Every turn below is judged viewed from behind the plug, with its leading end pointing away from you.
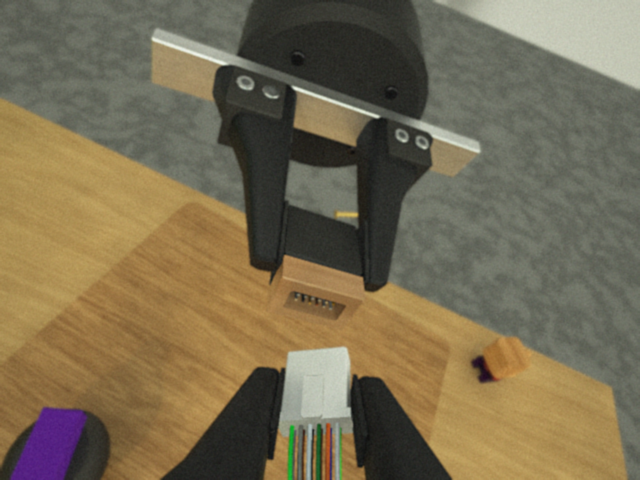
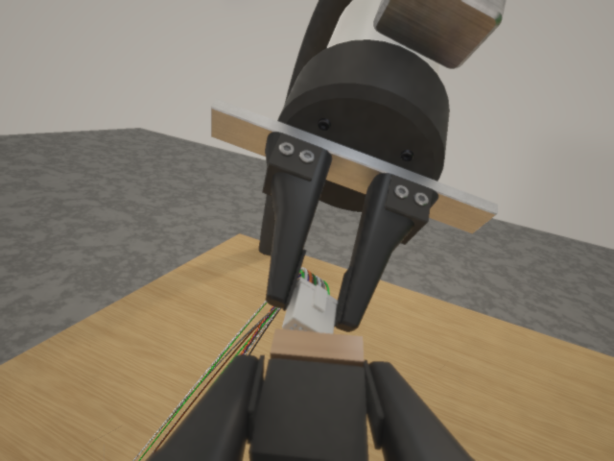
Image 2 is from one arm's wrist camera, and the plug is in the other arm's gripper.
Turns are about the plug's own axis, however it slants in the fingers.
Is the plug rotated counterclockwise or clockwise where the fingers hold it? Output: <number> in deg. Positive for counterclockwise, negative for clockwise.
17
